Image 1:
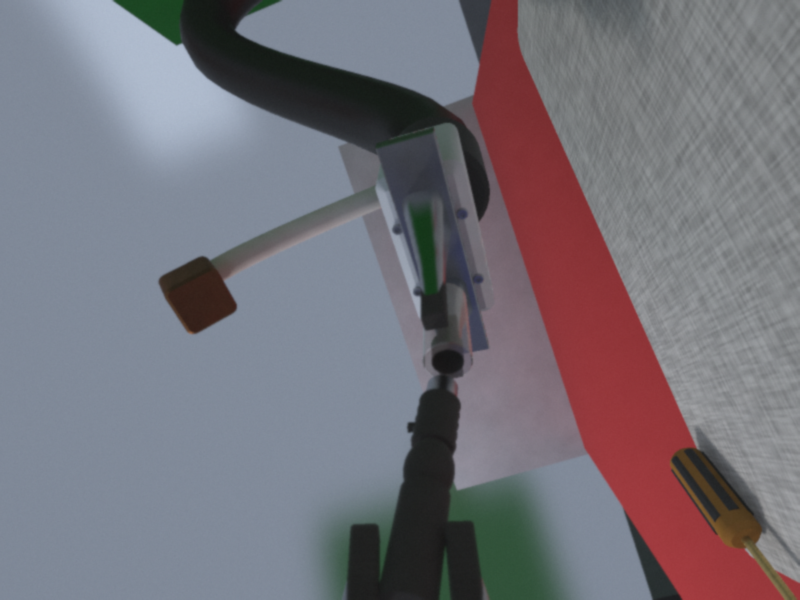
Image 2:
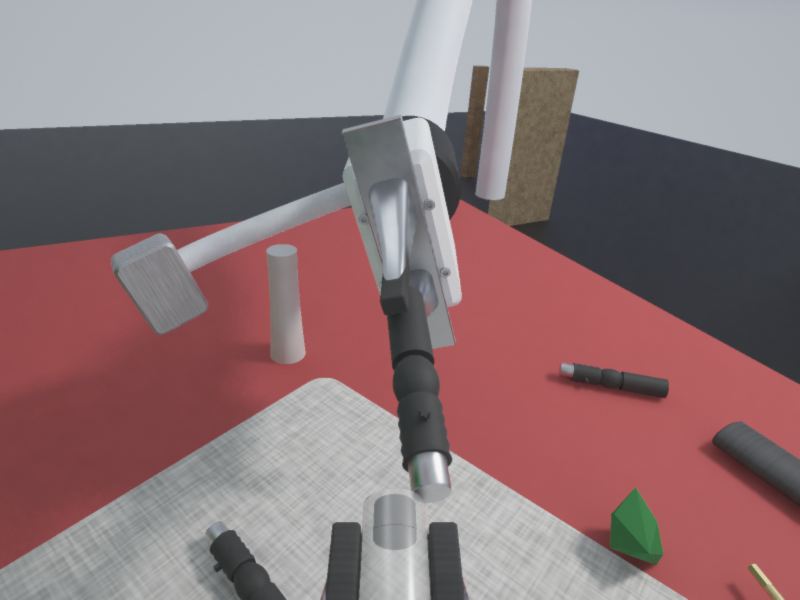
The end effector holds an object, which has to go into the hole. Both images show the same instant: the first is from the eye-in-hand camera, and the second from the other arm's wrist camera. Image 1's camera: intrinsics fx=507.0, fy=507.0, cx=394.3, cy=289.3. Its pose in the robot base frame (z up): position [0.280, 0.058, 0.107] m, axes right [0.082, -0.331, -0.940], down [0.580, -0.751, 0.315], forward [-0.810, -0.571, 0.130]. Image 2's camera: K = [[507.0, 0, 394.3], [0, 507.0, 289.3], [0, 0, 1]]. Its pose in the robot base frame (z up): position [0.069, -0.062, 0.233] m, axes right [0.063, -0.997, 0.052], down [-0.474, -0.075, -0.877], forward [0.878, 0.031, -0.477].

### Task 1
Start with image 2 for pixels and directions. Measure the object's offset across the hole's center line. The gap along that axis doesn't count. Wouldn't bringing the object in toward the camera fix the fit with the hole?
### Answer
No
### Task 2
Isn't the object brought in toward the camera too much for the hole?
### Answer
Yes
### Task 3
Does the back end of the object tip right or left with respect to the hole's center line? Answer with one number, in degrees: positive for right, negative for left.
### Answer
-5
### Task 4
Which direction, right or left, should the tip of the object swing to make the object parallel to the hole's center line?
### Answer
left
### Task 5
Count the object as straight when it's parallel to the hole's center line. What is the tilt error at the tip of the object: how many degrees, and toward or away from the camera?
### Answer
7° away from the camera
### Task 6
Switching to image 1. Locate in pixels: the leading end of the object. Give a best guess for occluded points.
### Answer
(442, 386)
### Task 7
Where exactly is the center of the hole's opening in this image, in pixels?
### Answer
(447, 362)
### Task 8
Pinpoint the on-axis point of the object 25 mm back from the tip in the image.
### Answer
(433, 442)
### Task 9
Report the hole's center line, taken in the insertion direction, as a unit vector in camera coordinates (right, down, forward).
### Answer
[0.05, -0.56, 0.83]
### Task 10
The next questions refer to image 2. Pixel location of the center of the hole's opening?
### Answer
(394, 505)
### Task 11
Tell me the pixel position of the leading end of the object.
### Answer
(431, 493)
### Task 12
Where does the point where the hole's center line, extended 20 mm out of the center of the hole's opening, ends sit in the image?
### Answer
(394, 442)
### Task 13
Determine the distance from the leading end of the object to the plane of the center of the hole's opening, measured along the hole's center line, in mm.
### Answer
0.9
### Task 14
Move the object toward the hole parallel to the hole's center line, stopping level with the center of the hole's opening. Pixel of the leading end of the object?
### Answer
(431, 496)
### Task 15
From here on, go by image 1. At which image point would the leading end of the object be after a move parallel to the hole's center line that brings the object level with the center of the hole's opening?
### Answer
(442, 384)
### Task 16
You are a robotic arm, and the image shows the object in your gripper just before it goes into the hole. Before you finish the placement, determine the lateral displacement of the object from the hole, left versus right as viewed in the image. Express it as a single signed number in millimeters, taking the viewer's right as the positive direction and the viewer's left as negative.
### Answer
-2.0 mm
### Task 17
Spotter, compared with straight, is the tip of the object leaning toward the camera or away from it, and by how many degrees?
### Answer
Away from the camera, 3°
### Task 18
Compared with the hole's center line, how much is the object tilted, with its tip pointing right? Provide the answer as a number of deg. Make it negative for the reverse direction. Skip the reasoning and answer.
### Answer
8
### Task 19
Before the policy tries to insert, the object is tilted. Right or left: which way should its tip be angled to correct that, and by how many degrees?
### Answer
Left, 8 degrees
